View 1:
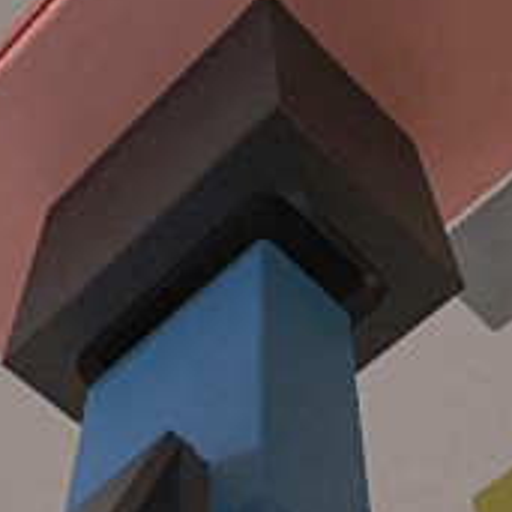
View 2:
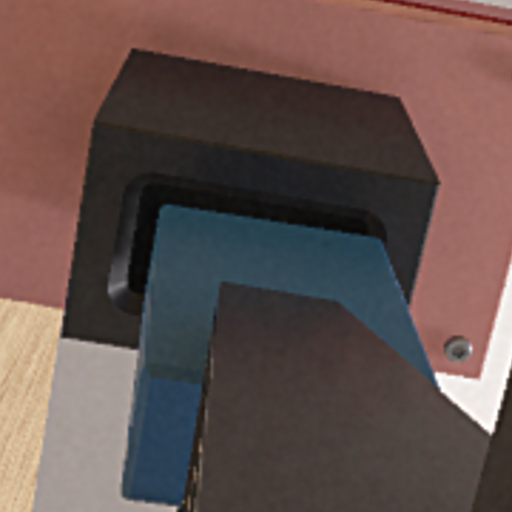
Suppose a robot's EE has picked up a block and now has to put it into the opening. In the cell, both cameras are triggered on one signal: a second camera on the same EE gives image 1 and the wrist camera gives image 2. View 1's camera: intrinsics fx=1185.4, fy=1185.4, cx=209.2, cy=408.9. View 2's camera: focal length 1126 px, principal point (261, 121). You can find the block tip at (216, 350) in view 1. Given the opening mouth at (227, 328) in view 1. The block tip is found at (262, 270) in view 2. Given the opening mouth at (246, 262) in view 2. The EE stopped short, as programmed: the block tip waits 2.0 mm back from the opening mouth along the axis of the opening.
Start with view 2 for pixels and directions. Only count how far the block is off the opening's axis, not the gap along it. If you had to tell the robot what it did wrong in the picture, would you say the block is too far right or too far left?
I'd say it's too far right.
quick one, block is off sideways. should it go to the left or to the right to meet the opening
to the left
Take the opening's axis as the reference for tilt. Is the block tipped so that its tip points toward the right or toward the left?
Its tip points toward the left.
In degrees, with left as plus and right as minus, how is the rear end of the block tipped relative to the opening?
-3°
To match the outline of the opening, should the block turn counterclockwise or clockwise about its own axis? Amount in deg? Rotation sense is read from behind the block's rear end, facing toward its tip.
0 degrees
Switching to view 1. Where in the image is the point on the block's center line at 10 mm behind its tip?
(213, 404)
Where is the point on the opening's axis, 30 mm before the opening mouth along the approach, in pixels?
(227, 498)
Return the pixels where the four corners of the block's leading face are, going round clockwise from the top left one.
(97, 385), (263, 242), (340, 313), (174, 445)
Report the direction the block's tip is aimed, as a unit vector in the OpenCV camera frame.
[0.04, -0.59, 0.81]
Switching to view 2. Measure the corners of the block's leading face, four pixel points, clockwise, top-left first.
(167, 209), (373, 242), (354, 328), (151, 298)
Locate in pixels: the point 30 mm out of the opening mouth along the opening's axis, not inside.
(242, 381)
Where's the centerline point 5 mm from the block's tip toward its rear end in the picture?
(264, 286)
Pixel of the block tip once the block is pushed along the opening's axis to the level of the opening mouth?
(262, 263)
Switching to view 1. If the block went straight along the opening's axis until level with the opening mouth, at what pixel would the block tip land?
(216, 341)
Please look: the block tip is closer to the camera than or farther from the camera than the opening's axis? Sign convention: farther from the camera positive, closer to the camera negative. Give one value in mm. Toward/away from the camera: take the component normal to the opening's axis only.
1.6
